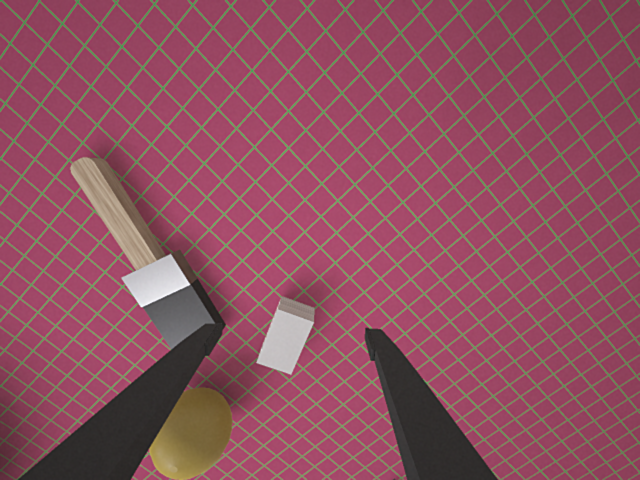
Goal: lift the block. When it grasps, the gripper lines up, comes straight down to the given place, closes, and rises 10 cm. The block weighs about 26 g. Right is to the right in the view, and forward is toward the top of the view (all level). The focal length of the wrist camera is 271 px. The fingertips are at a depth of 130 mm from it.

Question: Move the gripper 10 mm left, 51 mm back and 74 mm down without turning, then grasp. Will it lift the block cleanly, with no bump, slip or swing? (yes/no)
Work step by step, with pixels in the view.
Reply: Open fingertips: [247, 335] and [334, 337]
Their height above the table: 10 mm
Way in: clear.
The fingers overlap it by 12 mm from their tips.
Width at the pads: 30 mm
Once gripped, the pads press on it about 15° from head-on.
Weight: about 26 g
Center of mass: [286, 334], 2 mm horizontally from the middle of where it's gripped
The pads can hold that.
Answer: yes
